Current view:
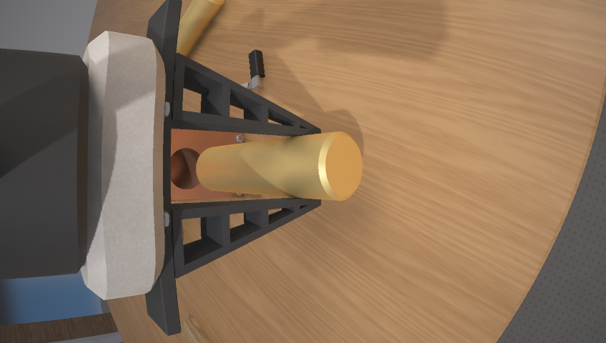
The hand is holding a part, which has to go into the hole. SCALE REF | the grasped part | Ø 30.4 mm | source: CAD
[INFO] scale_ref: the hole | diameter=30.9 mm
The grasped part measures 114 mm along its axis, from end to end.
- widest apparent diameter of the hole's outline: 41 px
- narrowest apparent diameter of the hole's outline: 37 px
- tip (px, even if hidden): [214, 168]
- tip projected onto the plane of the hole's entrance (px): [198, 169]
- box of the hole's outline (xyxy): [167, 148, 204, 189]
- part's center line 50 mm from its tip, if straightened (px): [256, 167]
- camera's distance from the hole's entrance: 24.7 cm
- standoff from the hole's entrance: 24.8 mm
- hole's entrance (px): [186, 168]
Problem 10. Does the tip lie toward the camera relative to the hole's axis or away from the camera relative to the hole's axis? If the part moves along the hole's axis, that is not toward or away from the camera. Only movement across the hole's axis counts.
away
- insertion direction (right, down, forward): [-0.70, 0.00, 0.71]
